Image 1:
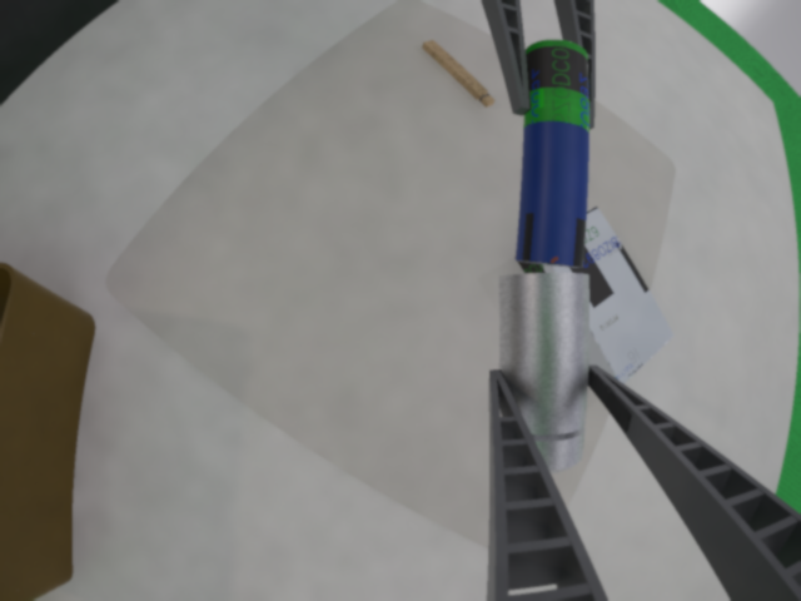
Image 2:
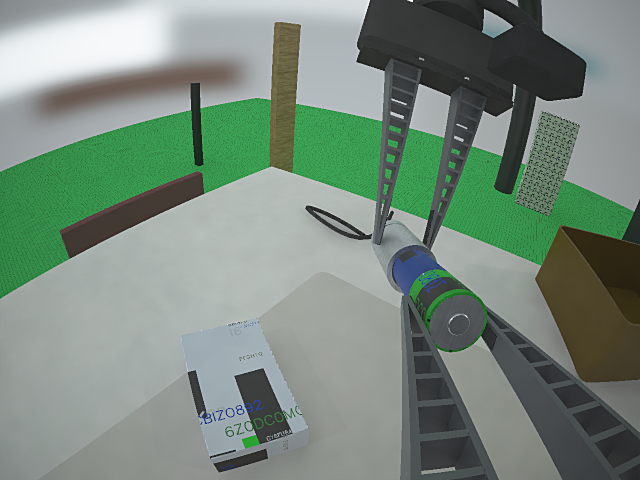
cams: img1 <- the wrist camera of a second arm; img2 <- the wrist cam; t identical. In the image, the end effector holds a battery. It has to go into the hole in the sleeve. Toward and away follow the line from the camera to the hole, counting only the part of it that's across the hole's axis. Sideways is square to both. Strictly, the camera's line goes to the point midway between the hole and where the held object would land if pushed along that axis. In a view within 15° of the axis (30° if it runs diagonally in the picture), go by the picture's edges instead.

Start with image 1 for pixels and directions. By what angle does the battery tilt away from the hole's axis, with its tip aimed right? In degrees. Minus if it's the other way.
-7

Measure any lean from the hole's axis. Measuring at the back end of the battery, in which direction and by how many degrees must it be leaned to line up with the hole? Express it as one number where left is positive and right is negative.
+7°

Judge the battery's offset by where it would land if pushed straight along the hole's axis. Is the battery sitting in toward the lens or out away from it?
in

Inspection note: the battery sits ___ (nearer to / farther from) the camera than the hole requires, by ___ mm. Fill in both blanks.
Nearer to, 0.9 mm

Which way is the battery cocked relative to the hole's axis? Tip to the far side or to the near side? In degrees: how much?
far side, 4°
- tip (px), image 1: x=548, y=264
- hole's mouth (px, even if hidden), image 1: x=543, y=276
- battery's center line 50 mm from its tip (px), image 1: x=556, y=107
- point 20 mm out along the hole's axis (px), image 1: x=540, y=211
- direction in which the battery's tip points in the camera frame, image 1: [-0.09, 0.99, 0.10]
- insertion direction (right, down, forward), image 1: [0.01, 1.00, -0.01]
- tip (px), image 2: x=413, y=269
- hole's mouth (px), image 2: x=412, y=270
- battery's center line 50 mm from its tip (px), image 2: x=440, y=302
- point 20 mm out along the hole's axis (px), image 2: x=423, y=286
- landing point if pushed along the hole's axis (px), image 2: x=411, y=267
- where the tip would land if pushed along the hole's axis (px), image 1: x=549, y=276
